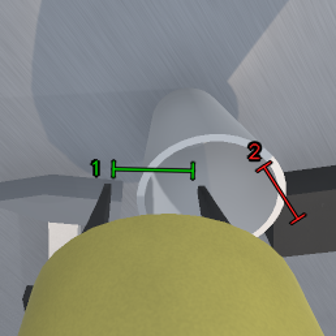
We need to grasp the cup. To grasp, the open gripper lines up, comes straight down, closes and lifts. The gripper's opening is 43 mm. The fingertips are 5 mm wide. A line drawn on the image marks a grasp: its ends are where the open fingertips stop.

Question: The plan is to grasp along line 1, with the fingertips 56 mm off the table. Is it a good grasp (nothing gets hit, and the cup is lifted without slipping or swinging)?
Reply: Yes
